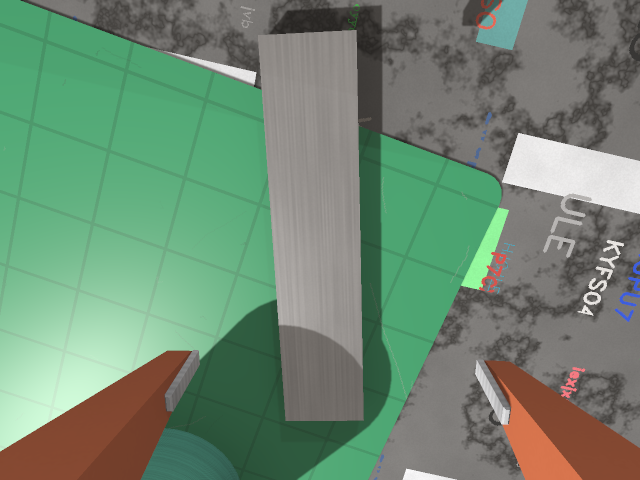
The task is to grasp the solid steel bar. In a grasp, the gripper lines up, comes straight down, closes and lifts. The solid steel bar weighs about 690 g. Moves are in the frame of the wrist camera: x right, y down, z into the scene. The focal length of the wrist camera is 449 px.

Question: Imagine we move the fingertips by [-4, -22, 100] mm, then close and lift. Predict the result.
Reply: It's held firmly, and lifts cleanly.

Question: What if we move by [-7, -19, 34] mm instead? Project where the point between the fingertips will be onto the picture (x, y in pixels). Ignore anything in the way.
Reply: [309, 272]

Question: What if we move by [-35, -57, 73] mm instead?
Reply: [241, 169]

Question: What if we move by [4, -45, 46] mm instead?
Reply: [342, 193]

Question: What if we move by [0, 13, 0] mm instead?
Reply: [335, 415]

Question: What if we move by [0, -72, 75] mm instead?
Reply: [329, 133]
